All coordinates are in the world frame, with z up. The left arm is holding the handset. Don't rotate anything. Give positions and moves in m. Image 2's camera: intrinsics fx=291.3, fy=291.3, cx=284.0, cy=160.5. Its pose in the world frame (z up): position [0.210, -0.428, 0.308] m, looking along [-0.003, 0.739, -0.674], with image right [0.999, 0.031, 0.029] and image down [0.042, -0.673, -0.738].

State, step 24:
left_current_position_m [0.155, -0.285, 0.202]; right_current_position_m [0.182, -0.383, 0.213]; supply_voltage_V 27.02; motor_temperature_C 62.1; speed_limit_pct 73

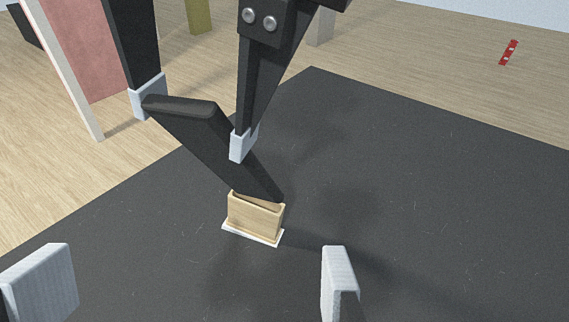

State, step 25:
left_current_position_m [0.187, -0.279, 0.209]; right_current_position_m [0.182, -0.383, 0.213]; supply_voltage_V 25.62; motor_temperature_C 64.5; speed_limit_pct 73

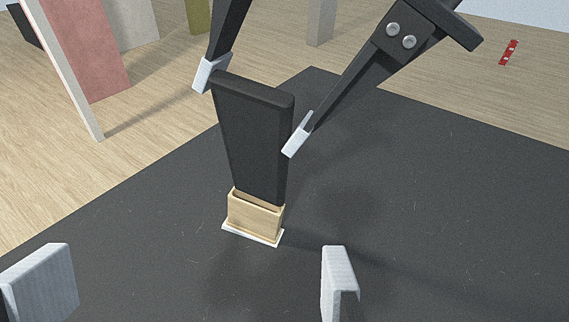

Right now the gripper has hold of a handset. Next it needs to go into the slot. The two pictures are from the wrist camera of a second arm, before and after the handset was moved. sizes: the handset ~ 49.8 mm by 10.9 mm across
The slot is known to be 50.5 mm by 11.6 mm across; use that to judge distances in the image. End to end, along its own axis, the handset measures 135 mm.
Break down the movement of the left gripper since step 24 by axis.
[0.032, 0.006, 0.007]

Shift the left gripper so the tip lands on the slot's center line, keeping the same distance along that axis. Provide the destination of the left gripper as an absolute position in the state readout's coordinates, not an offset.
[0.185, -0.275, 0.209]
